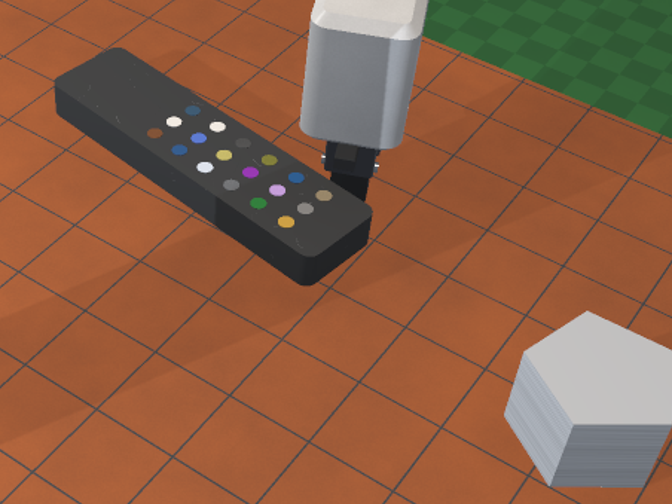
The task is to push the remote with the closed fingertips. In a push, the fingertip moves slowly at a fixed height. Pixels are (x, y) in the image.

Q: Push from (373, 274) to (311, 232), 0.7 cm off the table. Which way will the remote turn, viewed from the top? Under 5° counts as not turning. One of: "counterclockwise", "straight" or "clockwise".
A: straight
